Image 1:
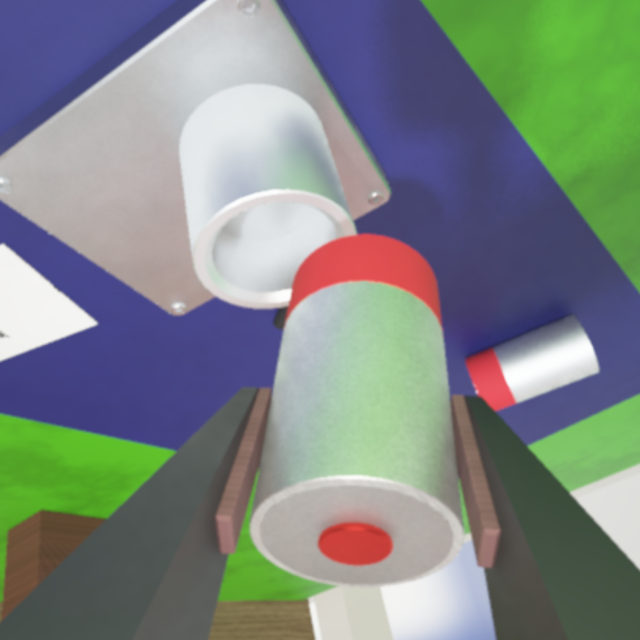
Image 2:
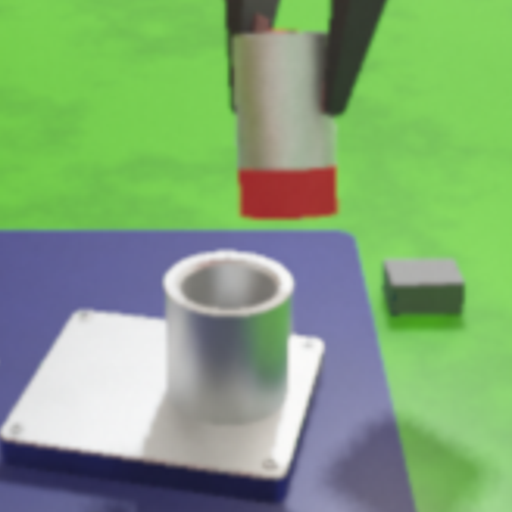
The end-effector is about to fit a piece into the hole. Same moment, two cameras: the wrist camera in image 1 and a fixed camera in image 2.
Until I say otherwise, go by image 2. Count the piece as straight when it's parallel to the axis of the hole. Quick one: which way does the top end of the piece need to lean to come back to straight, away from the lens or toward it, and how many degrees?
Toward the lens, 20.5°
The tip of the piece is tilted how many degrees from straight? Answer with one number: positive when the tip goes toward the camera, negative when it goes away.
+20.5°
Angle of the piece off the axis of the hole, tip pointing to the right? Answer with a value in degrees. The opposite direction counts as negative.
3.2
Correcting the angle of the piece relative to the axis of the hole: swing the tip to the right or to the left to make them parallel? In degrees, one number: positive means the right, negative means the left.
-3.2
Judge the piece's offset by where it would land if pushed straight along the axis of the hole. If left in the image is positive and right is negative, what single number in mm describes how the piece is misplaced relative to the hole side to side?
-20 mm
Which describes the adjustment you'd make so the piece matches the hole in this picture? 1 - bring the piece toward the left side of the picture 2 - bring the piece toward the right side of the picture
1
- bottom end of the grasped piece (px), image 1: [364, 296]
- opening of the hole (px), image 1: [277, 256]
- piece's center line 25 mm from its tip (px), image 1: [361, 375]
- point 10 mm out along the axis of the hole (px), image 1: [283, 285]
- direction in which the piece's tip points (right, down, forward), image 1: [0.07, -0.71, 0.70]
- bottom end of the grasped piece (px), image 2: [288, 215]
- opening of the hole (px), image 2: [228, 282]
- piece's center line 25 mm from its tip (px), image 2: [285, 140]
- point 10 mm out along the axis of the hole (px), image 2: [228, 256]
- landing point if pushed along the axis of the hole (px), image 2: [287, 285]
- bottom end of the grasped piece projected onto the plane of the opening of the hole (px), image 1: [338, 215]
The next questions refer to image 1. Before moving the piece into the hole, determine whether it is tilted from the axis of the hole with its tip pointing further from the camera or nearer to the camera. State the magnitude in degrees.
16.3 degrees further
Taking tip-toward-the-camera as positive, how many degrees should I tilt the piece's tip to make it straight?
16.3 degrees
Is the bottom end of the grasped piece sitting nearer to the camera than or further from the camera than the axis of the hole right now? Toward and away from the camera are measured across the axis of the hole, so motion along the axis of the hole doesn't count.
nearer
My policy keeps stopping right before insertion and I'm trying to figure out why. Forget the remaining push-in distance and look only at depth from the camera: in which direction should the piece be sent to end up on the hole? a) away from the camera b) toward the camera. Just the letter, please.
a
